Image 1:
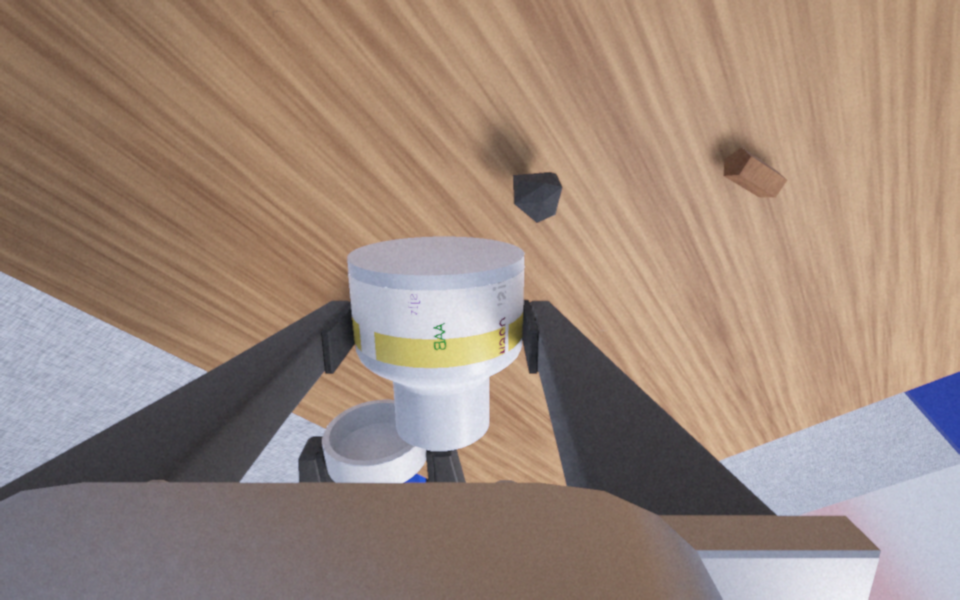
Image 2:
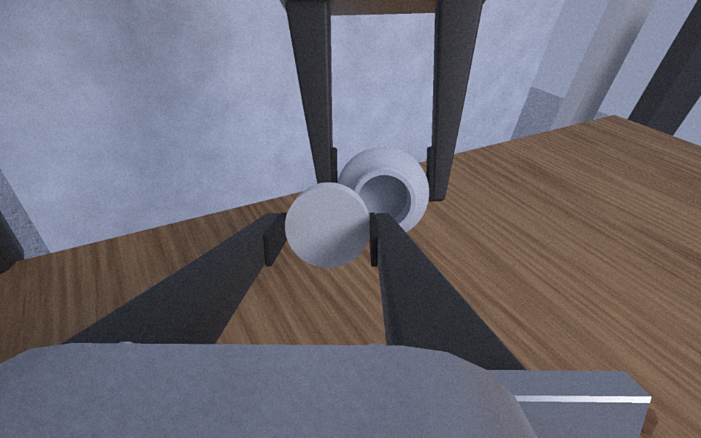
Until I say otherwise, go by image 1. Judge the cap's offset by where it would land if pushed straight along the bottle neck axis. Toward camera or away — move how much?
12.8 mm toward the camera.

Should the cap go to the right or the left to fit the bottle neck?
It should go to the right.

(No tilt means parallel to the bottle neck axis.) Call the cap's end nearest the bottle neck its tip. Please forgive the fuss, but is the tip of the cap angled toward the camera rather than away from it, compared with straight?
Yes

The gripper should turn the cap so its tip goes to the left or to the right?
So the tip goes to the right.

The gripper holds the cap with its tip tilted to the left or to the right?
The tip is tilted to the left.

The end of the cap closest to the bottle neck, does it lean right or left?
It leans left.
